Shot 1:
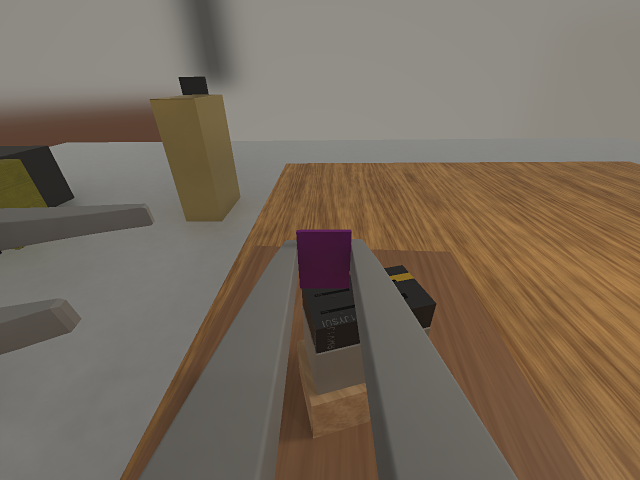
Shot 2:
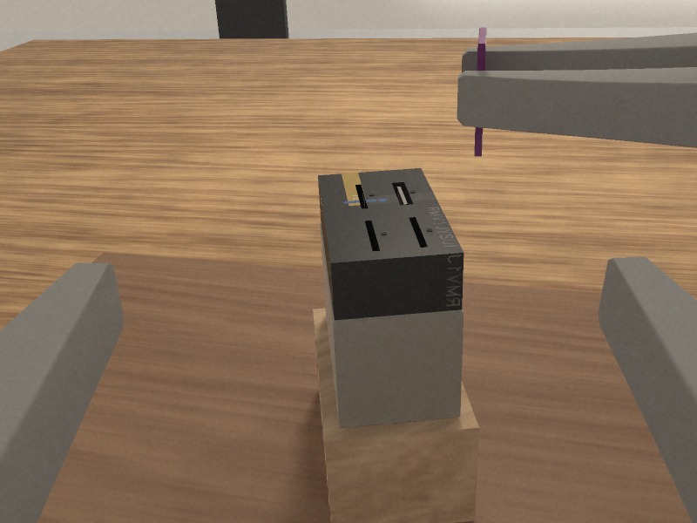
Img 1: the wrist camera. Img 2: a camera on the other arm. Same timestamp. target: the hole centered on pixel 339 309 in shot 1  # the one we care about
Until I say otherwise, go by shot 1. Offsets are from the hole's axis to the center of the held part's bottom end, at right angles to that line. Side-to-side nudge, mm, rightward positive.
8.5 mm
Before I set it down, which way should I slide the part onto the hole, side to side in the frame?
Right
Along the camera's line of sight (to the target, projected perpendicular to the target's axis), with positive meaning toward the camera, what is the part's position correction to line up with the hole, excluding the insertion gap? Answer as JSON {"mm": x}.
{"mm": -19.7}
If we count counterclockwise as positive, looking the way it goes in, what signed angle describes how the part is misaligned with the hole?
-15.0°
